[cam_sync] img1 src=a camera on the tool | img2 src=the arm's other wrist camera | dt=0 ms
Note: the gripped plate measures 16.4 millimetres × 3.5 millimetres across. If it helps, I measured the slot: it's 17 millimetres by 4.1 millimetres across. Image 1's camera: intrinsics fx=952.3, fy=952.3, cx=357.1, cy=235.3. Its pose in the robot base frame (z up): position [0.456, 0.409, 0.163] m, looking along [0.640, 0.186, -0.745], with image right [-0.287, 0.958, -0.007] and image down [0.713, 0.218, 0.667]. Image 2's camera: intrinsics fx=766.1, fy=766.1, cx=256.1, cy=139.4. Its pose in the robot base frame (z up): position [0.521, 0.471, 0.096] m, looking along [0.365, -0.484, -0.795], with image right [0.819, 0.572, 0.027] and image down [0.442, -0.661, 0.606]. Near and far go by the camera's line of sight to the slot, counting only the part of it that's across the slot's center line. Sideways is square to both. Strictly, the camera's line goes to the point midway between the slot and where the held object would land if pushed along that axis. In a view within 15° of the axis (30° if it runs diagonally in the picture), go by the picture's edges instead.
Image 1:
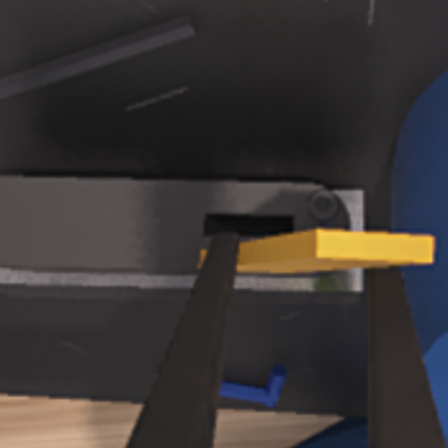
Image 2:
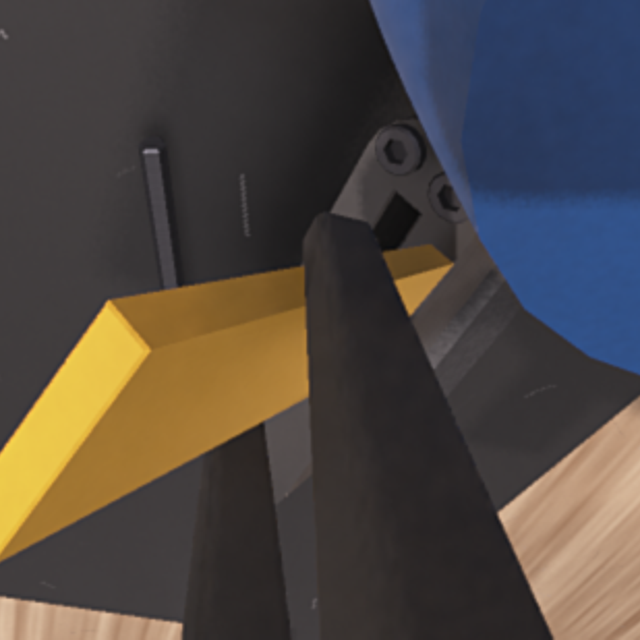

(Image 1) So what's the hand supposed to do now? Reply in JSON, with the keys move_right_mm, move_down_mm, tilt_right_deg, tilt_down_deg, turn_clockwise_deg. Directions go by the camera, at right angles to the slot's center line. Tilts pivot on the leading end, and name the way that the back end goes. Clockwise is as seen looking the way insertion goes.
{"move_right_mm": 0.3, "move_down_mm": -7.4, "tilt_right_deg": -23, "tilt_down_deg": -1, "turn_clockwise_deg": 0}
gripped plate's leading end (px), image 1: x=243, y=261
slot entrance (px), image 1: x=248, y=224
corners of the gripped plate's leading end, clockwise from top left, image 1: x=200, y=250, x=285, y=254, x=285, y=272, x=199, y=269
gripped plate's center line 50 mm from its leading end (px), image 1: x=348, y=249
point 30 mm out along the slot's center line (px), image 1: x=229, y=205
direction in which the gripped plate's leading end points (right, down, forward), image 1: [-0.40, 0.06, 0.92]
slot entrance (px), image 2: x=377, y=249
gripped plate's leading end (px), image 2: x=399, y=305
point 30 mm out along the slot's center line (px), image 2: x=211, y=347
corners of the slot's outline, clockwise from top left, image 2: x=394, y=192, x=419, y=214, x=361, y=303, x=339, y=281
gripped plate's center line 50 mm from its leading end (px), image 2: x=151, y=398
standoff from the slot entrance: 0.0047 m
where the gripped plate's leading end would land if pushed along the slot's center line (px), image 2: x=419, y=290
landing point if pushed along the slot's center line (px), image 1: x=246, y=263
